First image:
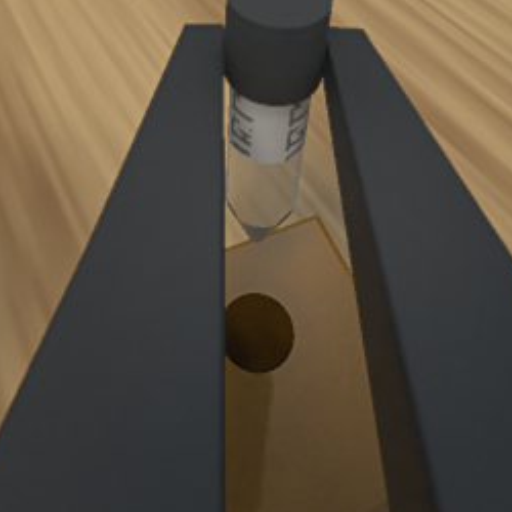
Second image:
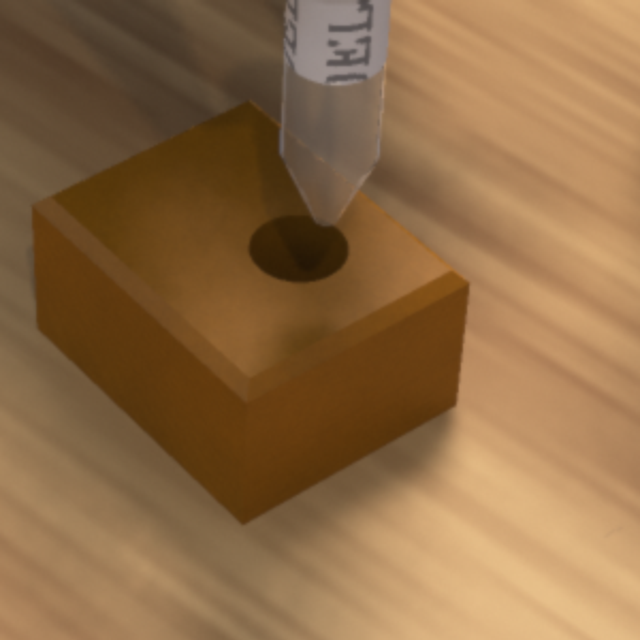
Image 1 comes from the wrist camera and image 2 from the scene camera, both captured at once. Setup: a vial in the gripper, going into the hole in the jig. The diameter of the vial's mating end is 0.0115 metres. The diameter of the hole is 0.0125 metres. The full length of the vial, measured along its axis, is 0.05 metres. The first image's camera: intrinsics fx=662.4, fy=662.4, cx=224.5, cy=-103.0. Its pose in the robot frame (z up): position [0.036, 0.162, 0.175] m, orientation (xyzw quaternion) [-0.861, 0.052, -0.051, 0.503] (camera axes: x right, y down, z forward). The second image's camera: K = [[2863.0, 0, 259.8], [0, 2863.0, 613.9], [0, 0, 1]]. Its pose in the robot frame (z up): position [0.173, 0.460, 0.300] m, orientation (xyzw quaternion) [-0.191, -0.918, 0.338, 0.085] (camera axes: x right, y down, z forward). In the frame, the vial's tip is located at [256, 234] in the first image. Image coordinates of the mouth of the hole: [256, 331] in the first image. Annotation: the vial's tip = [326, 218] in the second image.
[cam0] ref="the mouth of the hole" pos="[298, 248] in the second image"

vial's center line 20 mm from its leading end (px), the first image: [264, 152]
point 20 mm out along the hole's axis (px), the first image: [264, 257]
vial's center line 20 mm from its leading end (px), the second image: [333, 84]
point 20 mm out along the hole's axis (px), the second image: [304, 122]
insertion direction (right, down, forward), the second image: [-0.03, 0.65, 0.76]
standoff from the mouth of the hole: 12.4 mm
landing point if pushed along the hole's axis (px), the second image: [321, 294]
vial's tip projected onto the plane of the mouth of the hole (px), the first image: [252, 278]
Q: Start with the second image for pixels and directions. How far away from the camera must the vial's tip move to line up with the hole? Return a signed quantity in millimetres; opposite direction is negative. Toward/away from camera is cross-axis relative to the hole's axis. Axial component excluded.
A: 8.2
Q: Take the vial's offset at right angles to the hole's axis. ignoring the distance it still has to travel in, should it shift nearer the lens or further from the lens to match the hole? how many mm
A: further from the lens, 8.2 mm
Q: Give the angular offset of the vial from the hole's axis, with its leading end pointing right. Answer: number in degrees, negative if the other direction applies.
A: 0
